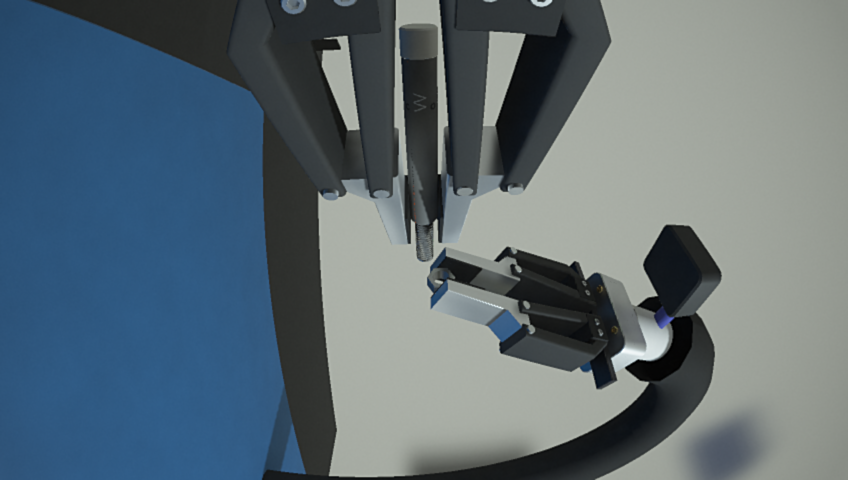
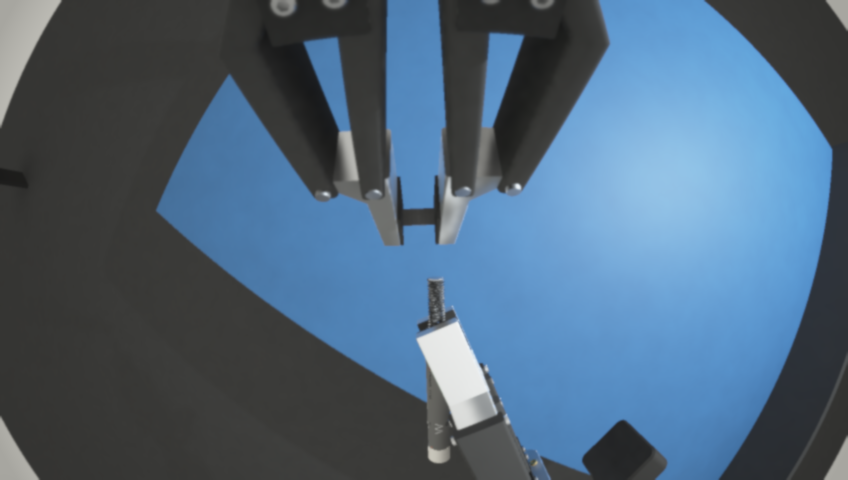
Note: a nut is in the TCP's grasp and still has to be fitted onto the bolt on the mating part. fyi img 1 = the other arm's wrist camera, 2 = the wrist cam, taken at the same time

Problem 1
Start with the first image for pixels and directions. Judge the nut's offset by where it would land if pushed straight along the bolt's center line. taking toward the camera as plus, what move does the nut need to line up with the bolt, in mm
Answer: +7 mm
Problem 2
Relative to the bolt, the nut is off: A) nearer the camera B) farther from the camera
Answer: B
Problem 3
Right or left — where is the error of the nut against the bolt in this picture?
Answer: Right
